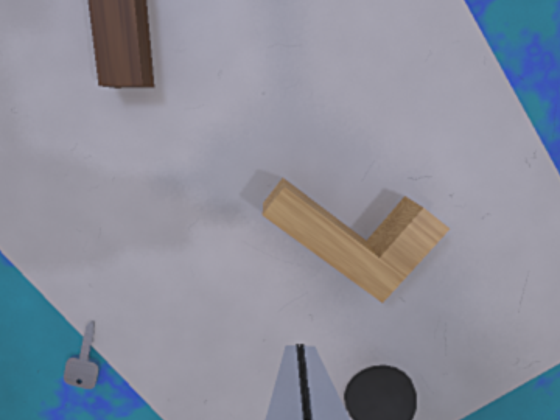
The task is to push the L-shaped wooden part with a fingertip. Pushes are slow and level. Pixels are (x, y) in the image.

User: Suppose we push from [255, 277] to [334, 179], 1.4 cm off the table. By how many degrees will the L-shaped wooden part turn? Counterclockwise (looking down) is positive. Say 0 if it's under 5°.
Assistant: -44
